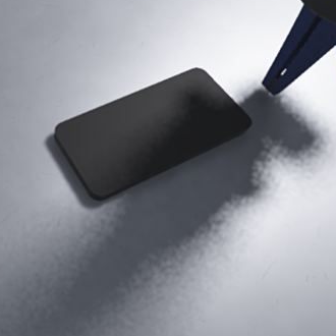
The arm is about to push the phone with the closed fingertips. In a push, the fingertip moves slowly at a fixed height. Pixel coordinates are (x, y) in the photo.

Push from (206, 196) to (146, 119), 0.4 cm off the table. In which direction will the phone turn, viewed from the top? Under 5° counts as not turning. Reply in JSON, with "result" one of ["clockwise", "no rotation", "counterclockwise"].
{"result": "no rotation"}
